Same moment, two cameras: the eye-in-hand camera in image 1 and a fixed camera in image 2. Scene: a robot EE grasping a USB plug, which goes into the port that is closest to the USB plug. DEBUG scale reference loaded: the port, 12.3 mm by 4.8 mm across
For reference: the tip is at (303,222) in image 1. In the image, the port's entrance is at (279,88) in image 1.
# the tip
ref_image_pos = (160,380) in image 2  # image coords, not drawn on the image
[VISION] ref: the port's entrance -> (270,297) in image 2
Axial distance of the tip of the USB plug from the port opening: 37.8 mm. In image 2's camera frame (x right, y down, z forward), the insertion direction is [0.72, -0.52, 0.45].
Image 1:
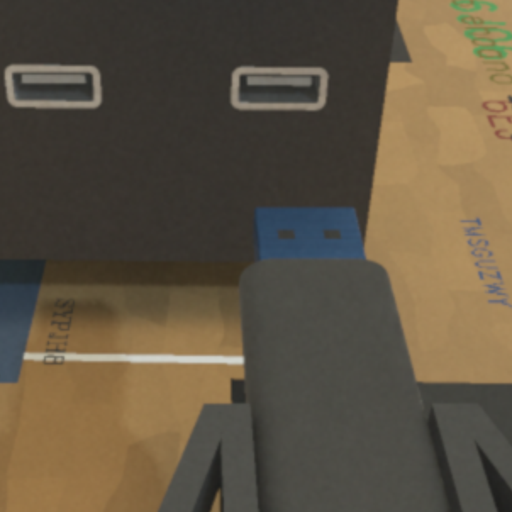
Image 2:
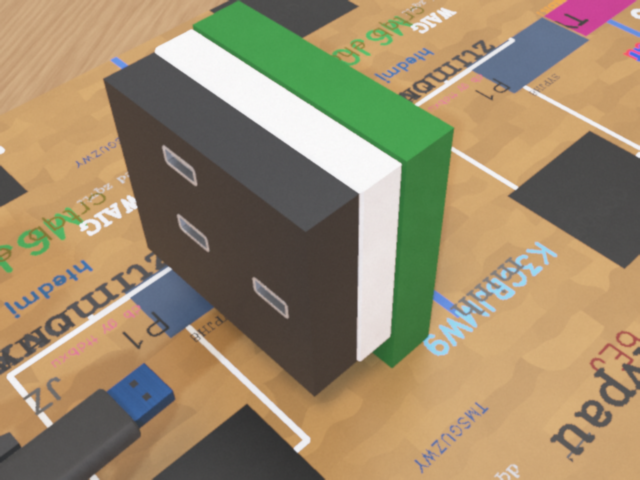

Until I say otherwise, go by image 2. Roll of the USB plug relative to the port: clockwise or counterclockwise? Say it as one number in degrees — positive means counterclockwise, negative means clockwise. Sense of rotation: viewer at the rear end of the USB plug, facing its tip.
0

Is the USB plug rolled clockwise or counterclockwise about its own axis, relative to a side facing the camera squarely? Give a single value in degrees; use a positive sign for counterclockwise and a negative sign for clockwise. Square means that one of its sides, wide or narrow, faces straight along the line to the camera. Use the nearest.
32

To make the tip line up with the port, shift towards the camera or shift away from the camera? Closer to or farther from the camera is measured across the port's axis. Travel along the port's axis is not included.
away

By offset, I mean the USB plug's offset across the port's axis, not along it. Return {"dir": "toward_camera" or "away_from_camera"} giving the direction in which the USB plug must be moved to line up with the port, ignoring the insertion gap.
{"dir": "away_from_camera"}
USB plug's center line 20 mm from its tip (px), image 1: (320,330)
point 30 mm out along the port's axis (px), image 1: (292,193)
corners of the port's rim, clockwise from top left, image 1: (239,73), (321,74), (318,103), (237,102)
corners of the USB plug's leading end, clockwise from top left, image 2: (144,361), (173,390), (176,399), (147,371)
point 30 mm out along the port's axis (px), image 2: (183,362)
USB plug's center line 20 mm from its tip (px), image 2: (94,432)
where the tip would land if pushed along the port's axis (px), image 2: (272,297)
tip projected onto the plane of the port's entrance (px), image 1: (284,84)
